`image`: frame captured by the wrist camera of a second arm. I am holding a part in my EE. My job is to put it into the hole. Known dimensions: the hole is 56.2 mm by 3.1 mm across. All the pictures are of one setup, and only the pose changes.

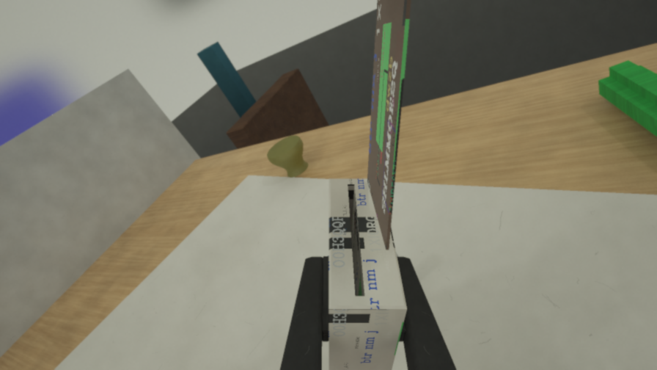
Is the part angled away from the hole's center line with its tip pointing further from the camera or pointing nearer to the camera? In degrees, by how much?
Nearer, 16°
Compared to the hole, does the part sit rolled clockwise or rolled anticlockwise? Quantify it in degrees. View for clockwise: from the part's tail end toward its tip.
0°
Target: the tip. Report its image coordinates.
[375, 209]
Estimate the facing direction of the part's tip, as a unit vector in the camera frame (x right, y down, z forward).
[-0.01, 0.92, 0.39]

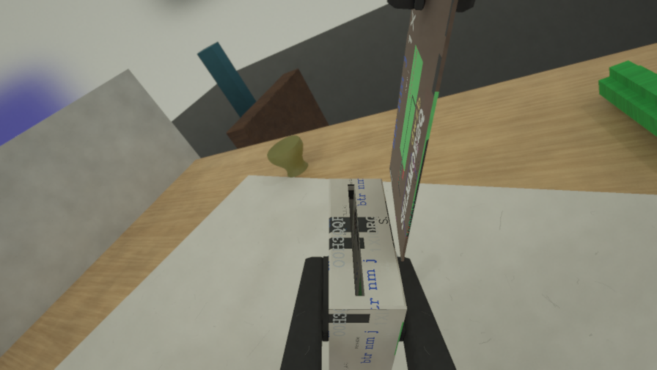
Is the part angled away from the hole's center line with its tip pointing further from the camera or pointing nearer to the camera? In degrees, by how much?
0°
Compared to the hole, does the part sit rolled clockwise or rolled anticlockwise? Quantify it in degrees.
Clockwise, 3°
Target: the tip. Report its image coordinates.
[395, 208]
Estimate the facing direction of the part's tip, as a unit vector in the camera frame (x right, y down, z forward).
[0.00, 0.78, 0.63]

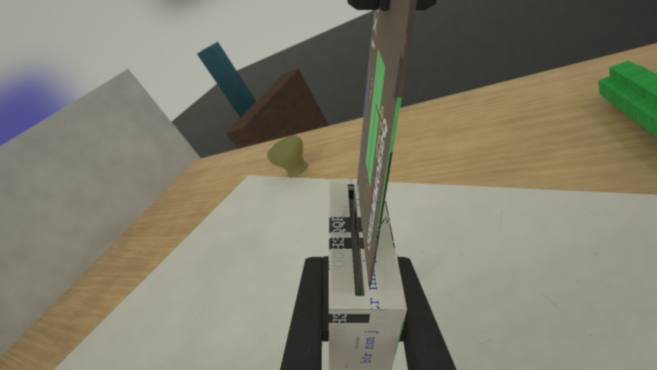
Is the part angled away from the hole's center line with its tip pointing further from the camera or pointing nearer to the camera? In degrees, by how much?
Nearer, 2°
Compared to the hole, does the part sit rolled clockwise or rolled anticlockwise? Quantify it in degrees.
0°
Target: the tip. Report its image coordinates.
[362, 226]
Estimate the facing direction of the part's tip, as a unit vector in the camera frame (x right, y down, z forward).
[-0.03, 0.80, 0.60]

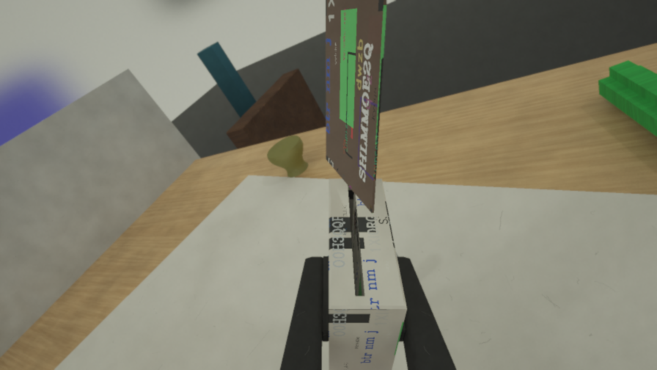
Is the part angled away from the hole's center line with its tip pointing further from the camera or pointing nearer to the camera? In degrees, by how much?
Nearer, 15°
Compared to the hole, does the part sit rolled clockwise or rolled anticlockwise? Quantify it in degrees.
Anticlockwise, 17°
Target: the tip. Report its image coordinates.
[345, 182]
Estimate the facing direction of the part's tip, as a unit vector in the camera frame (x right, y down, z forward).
[0.00, 0.91, 0.41]

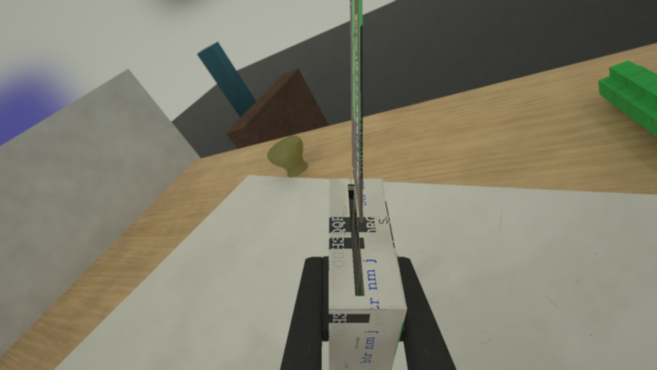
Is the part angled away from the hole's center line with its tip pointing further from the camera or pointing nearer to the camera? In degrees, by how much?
Nearer, 20°
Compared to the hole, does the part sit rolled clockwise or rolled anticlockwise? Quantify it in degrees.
Clockwise, 1°
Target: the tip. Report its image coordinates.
[356, 189]
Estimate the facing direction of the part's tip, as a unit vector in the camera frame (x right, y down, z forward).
[0.03, 0.95, 0.32]

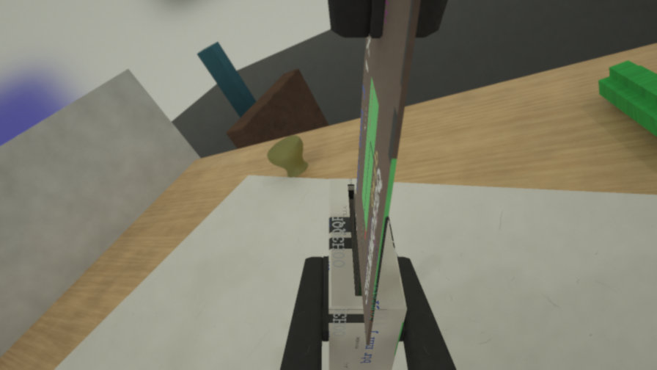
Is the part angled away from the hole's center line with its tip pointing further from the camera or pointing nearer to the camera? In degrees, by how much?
0°
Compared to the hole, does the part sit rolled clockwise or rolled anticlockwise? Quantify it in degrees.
0°
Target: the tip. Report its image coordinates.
[360, 265]
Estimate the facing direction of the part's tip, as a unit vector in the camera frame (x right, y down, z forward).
[0.00, 0.78, 0.63]

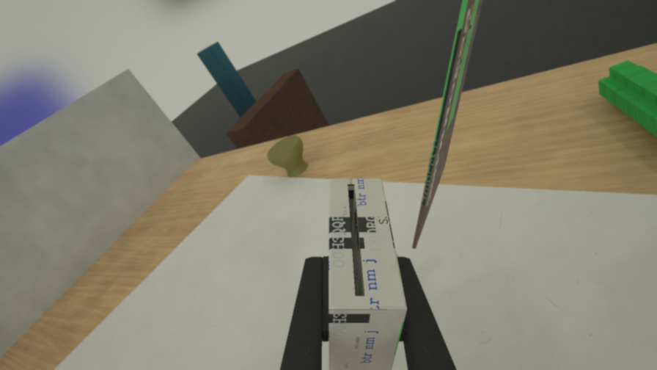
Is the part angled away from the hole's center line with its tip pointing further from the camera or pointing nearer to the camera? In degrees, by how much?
Nearer, 12°
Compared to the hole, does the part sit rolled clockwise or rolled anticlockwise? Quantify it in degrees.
Clockwise, 24°
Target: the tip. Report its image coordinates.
[431, 200]
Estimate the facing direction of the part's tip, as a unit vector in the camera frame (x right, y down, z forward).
[-0.05, 0.89, 0.46]

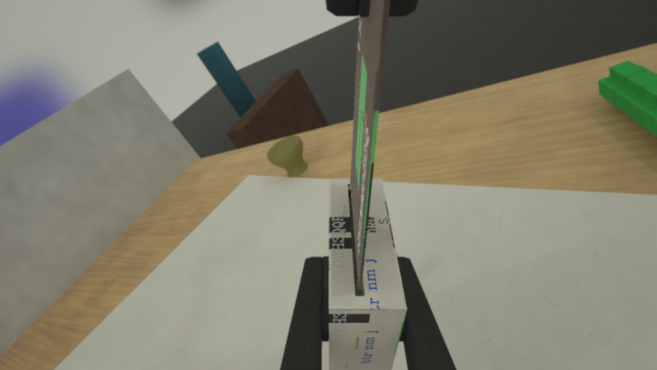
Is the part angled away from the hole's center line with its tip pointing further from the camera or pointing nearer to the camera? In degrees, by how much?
0°
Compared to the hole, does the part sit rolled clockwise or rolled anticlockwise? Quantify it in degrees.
0°
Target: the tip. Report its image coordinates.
[355, 227]
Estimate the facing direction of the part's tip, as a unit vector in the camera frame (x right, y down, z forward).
[0.00, 0.78, 0.63]
